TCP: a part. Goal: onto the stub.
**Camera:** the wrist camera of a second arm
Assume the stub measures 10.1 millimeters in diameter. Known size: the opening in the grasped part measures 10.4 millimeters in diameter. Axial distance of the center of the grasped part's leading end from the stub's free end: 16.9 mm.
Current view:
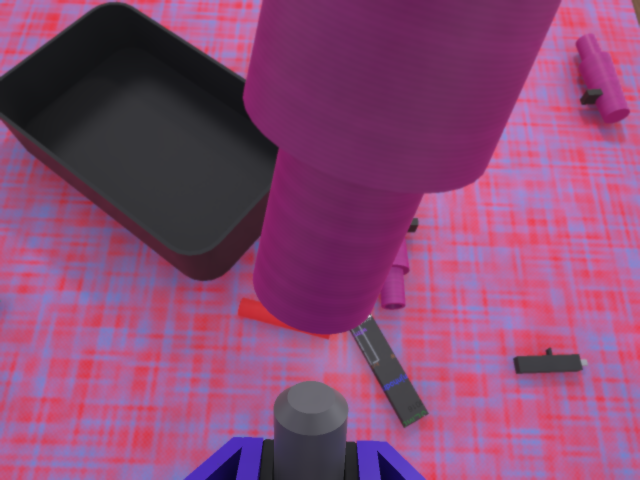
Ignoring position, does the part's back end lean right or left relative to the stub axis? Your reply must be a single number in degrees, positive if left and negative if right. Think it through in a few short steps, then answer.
Leading end at (314, 286)
30 mm back along its center line: (393, 39)
If it were straight, that would be at (322, 12)
The difference has a component of 66.5 px right
At about 11.18 px/mm, that's 66.5 / 11.18 = 5.9 mm
Its back end leans asin(5.9 / 30) = 11° that way, so its leading end points left
So: -11

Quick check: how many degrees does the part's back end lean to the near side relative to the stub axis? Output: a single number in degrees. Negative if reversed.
16

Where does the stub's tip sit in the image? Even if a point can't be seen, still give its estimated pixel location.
(311, 396)

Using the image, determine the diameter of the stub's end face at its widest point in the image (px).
48

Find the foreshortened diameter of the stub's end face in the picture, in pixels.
33

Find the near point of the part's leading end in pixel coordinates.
(308, 334)

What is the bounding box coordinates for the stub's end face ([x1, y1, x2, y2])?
[287, 380, 335, 413]

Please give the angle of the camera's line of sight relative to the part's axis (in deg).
45

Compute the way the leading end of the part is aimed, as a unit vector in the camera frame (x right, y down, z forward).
[-0.23, 0.74, 0.64]

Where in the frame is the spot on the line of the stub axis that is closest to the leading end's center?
(314, 285)

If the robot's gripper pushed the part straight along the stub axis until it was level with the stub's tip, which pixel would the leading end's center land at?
(310, 397)

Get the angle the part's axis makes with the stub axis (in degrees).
20
